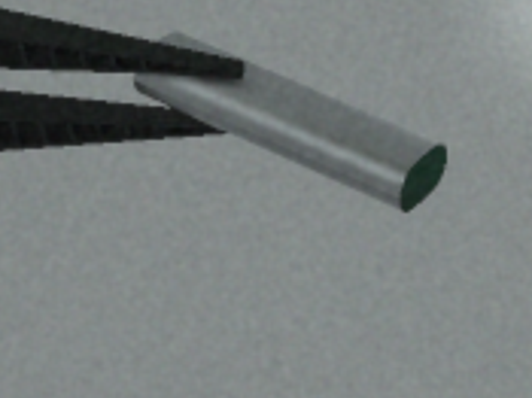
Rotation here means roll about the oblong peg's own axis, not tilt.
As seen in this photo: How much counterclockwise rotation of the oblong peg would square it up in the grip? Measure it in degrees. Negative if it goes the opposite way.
10
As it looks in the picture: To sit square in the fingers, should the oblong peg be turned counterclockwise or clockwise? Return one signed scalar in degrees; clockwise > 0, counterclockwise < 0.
-10
